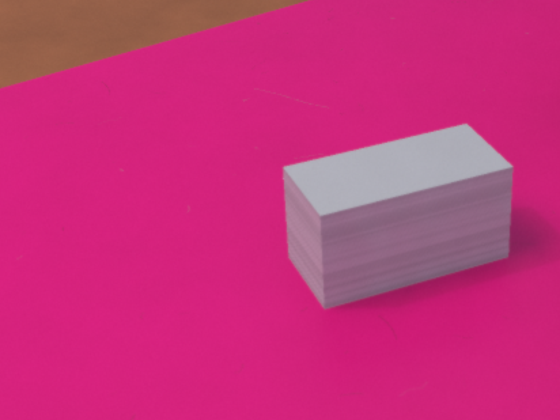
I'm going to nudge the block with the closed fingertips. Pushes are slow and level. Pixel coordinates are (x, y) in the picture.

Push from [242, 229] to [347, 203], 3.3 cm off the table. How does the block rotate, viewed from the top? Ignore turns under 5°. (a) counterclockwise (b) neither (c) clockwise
b
